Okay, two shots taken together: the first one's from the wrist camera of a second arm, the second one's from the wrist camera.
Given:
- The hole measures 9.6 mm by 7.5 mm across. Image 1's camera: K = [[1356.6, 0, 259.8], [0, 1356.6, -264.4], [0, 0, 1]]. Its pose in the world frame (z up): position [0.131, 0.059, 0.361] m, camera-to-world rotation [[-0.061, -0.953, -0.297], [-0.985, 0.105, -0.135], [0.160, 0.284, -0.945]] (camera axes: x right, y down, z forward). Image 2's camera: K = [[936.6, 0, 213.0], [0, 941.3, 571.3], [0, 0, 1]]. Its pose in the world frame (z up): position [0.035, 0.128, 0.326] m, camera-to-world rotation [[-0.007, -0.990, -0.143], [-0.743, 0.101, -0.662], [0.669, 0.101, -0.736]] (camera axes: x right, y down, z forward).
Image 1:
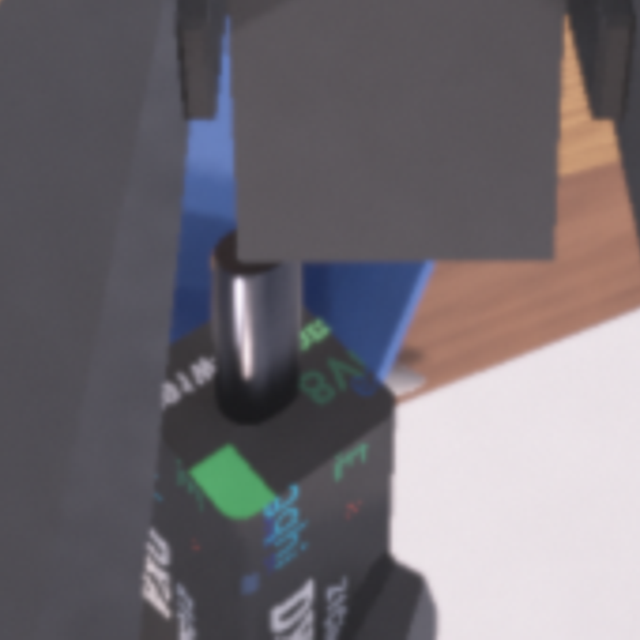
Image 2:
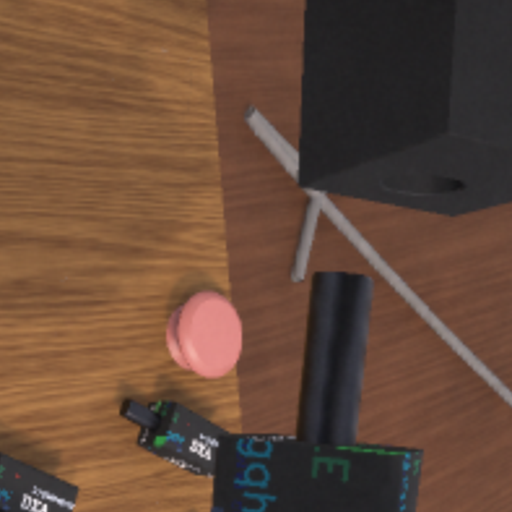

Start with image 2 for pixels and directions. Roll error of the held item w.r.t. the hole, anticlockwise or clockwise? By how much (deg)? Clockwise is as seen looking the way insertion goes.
40.7° clockwise
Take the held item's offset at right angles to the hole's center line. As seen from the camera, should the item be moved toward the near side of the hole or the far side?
far
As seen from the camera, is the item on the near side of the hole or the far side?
near
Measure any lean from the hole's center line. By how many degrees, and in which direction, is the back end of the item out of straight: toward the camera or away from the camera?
1.8°, away from the camera
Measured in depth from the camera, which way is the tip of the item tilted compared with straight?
Toward the camera
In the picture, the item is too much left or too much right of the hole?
Too much left
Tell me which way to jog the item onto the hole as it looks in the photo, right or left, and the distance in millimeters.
Right, 8.0 millimeters
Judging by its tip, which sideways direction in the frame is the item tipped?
Right
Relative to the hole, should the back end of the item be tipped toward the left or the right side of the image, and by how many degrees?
Toward the right side, 3.7 degrees
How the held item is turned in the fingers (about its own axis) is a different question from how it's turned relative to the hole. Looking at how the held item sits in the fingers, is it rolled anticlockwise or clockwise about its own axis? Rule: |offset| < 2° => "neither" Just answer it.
Anticlockwise
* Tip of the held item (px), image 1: (256, 246)
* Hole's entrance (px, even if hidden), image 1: (370, 144)
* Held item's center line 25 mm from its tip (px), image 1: (258, 448)
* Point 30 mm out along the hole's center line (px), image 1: (372, 417)
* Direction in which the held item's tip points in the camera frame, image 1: [-0.01, -0.92, -0.38]
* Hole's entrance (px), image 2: (422, 185)
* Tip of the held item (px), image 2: (343, 277)
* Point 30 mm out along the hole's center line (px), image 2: (406, 459)
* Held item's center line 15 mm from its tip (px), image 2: (327, 419)
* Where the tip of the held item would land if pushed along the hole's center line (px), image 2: (348, 170)
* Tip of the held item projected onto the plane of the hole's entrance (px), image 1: (252, 143)
